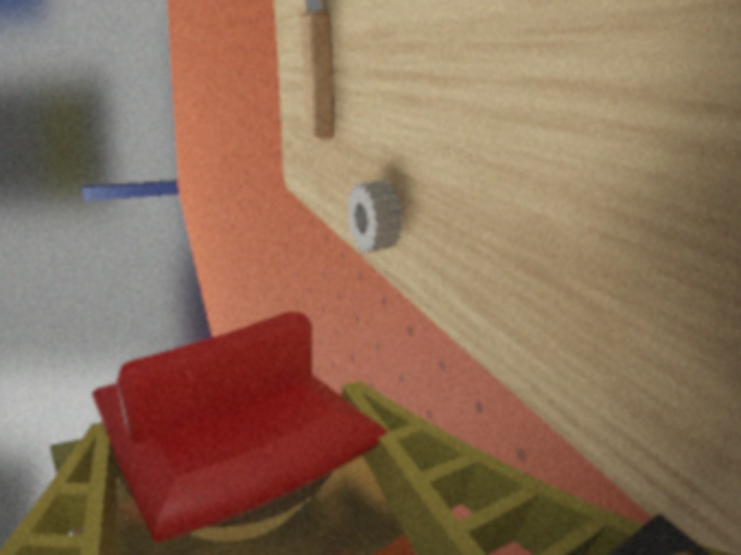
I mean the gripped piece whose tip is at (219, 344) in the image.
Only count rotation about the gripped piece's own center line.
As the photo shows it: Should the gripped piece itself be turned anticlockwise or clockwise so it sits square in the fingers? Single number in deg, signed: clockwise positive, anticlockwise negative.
17
